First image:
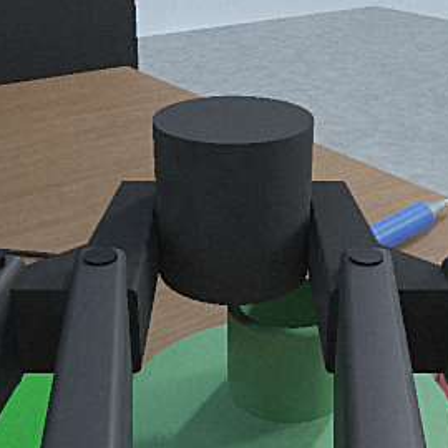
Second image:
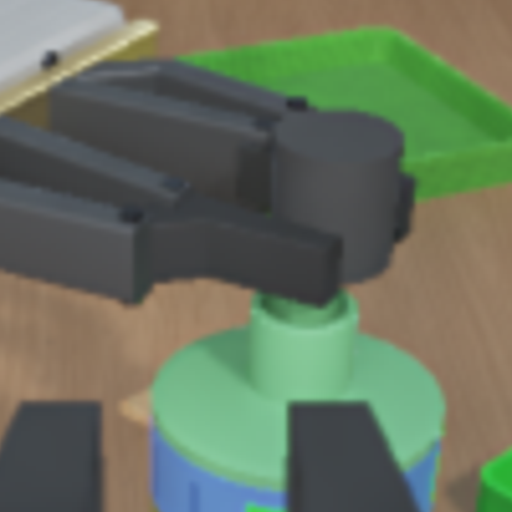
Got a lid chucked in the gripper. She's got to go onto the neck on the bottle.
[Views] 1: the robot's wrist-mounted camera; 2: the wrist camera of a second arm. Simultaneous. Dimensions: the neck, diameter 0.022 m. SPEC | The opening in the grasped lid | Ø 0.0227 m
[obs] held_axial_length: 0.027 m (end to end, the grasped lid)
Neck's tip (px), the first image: [289, 300]
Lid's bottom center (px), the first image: [233, 268]
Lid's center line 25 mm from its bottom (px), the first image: [233, 129]
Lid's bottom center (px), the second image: [329, 256]
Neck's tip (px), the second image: [304, 303]
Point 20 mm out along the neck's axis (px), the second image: [311, 215]
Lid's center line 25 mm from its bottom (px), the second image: [338, 143]
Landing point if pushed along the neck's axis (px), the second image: [327, 283]
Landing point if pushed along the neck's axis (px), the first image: [233, 301]
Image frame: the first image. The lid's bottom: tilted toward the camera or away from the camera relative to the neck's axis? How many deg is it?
0°
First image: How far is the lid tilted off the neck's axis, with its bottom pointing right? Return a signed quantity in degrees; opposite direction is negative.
0
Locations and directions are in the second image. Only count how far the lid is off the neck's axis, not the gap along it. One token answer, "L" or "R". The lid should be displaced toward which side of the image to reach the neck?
L
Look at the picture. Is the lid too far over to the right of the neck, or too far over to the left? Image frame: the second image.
right
